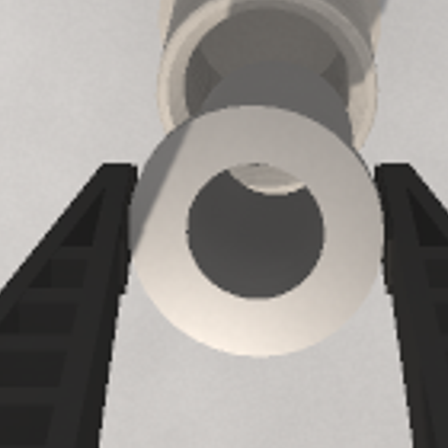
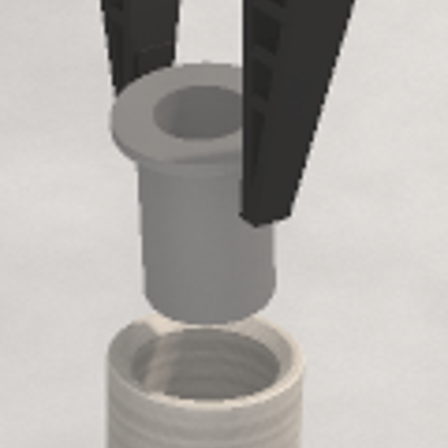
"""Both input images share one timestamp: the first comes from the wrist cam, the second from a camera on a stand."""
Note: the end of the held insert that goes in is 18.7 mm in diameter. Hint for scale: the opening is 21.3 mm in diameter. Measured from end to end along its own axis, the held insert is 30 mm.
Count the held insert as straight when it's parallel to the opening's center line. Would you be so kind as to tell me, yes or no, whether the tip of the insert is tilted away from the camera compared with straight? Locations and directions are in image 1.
Yes
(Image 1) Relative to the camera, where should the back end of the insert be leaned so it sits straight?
Away from the camera
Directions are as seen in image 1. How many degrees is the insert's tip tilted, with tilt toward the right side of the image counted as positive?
3°
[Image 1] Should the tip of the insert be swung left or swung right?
It should be swung left.
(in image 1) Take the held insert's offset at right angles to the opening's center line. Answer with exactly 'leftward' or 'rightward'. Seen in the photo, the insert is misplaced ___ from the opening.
rightward
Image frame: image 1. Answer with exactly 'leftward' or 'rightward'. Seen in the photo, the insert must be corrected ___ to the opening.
leftward
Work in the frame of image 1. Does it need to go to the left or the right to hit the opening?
left
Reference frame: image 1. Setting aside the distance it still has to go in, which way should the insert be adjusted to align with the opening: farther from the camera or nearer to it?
Nearer
